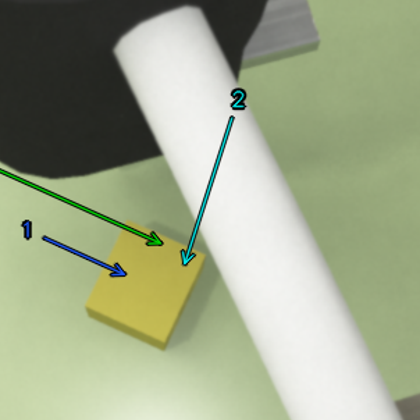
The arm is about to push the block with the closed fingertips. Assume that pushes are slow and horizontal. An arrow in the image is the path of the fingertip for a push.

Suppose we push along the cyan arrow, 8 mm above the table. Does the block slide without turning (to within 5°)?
No.

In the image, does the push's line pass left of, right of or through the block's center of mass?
Right of it

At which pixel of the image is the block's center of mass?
(145, 286)

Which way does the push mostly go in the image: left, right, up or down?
down

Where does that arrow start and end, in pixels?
From (232, 117) to (184, 263)
